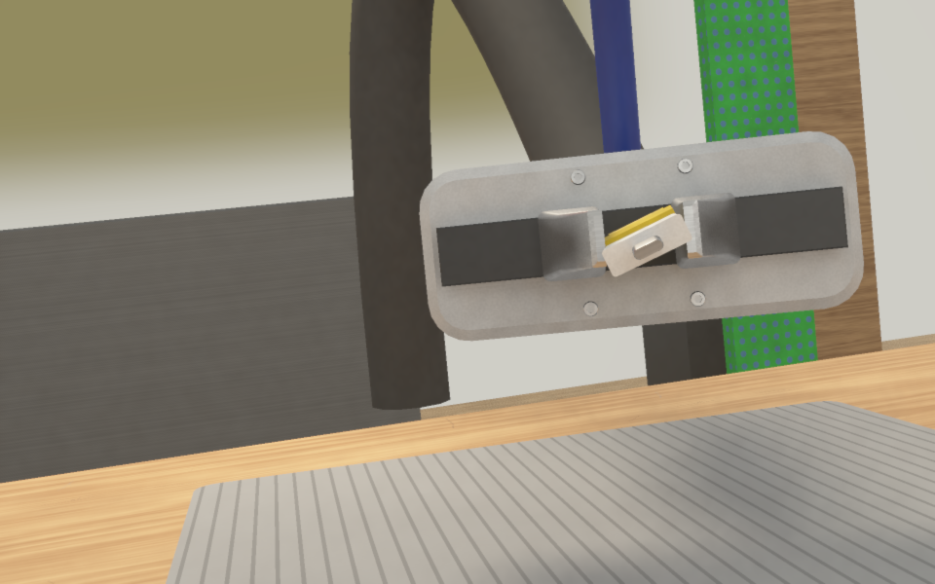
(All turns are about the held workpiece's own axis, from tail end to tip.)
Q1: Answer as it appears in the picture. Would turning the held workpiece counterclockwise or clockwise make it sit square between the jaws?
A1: clockwise
